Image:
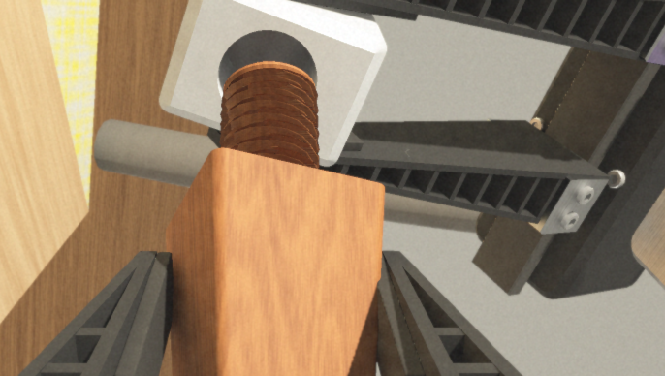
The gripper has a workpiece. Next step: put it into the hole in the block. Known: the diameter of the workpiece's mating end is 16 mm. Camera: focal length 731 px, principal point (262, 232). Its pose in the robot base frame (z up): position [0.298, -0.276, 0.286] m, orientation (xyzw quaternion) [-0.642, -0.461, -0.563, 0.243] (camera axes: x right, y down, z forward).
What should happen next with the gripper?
Swing the workpiece's rear end 2.2° to the left and 31.3° toward the viewer, pivoting on its leading end. Then push it straight in.

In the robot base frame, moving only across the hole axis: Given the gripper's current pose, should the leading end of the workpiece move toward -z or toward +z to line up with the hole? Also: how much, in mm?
0.4 mm -z

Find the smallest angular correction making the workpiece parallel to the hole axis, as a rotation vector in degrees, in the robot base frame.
[3, -9, -30]

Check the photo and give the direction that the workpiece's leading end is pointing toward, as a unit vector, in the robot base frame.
[-0.52, 0.80, -0.30]

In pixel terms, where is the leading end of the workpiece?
(269, 91)

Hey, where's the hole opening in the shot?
(267, 80)

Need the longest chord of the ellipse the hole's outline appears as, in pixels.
100

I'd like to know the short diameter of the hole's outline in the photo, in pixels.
96

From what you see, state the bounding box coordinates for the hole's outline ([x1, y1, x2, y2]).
[217, 30, 317, 127]

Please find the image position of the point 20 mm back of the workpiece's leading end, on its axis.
(269, 194)

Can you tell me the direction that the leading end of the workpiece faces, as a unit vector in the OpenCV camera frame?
[0.00, -0.88, 0.48]

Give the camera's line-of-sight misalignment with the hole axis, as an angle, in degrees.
18.1

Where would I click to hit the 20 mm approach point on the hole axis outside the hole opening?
(265, 122)

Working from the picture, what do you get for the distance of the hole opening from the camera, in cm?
13.0 cm

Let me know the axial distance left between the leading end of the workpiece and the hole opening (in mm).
7.2

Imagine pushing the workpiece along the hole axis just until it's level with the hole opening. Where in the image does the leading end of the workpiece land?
(270, 77)

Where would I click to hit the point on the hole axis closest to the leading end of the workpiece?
(266, 93)
